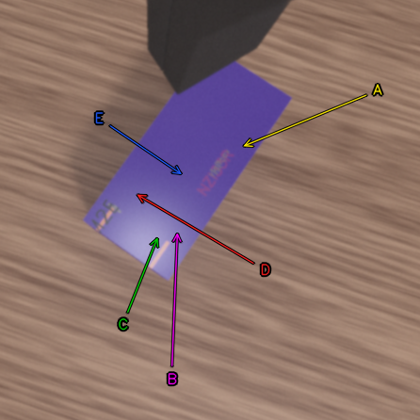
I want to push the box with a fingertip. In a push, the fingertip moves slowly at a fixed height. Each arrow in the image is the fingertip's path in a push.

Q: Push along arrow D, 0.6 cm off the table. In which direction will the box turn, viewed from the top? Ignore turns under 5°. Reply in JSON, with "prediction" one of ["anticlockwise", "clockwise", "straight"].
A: {"prediction": "clockwise"}
